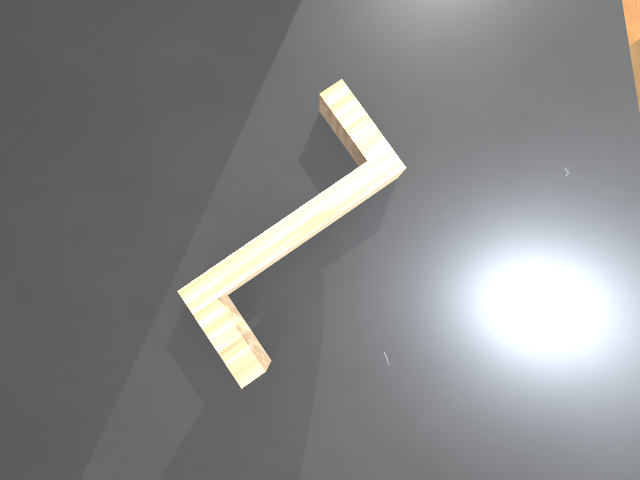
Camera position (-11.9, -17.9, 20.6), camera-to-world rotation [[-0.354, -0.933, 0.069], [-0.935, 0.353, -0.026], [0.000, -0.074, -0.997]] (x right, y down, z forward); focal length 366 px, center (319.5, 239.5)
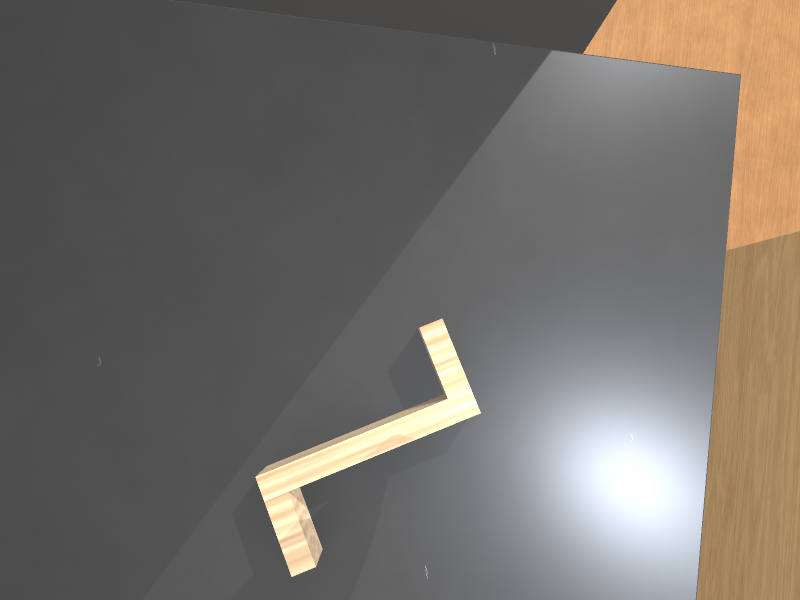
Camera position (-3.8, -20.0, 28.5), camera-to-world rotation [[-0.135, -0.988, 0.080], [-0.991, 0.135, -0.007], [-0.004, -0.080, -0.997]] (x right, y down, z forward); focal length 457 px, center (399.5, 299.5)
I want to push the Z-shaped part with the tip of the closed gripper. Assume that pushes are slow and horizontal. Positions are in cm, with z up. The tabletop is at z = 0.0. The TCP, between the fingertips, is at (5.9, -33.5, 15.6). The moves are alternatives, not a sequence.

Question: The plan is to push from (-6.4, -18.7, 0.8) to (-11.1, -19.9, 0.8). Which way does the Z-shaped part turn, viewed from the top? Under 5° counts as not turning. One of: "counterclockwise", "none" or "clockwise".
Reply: clockwise

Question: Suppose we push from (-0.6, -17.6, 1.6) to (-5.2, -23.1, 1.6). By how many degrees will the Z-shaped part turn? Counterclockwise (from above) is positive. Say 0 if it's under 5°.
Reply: -20

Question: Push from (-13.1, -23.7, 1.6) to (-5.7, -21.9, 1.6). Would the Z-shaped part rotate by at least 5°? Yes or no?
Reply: Yes

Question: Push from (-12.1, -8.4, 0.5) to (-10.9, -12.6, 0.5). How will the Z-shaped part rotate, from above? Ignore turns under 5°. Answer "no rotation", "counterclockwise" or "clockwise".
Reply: no rotation

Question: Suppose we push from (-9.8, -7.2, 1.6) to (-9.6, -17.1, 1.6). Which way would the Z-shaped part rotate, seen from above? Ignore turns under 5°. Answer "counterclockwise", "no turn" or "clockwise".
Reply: counterclockwise

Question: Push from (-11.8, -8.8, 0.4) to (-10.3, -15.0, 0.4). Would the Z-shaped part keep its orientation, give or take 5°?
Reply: Yes

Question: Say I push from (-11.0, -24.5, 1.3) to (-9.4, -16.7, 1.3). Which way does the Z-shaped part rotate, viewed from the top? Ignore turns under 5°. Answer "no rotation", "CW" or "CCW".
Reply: CCW
